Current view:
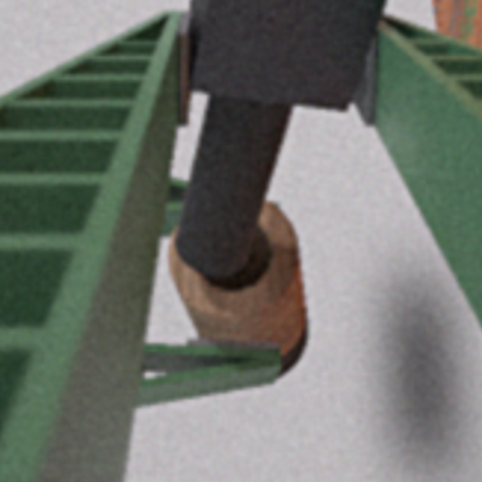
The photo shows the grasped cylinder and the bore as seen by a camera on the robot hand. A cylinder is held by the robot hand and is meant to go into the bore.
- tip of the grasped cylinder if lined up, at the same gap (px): (230, 244)
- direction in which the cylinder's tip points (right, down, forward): [-0.18, 0.80, 0.58]
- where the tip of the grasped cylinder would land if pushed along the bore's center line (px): (212, 259)
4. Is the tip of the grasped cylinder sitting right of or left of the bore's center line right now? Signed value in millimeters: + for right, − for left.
-4.4
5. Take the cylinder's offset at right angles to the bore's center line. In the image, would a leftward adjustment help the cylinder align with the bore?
No
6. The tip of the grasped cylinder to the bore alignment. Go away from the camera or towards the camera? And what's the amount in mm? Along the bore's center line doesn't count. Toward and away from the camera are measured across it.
0.2 mm away
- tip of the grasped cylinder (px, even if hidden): (210, 252)
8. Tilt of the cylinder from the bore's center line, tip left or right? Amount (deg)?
22° left
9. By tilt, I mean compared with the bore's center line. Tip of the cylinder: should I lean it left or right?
Right.
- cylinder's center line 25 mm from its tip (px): (234, 160)
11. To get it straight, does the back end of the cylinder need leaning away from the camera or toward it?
Toward the camera
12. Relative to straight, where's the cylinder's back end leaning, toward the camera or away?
It's leaning away from the camera.
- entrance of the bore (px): (232, 251)
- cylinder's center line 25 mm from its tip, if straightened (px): (191, 197)
